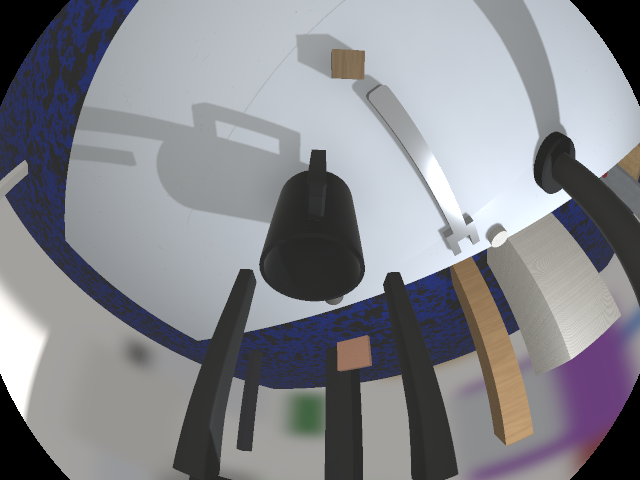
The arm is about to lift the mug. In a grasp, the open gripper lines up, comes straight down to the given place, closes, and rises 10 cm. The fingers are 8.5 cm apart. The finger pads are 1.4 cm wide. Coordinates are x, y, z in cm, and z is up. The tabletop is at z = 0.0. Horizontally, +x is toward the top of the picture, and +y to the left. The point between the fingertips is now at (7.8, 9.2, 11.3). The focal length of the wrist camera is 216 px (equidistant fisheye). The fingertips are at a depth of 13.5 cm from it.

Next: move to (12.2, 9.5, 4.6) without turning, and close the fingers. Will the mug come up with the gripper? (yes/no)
yes

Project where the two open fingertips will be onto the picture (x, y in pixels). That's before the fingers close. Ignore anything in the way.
(261, 169) and (372, 171)

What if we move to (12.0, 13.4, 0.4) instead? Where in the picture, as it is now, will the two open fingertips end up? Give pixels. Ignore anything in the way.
(234, 156) and (321, 153)

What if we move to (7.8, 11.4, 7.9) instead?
(238, 240) and (348, 242)

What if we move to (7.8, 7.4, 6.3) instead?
(289, 227) and (392, 230)

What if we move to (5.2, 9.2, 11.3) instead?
(262, 297) and (377, 300)
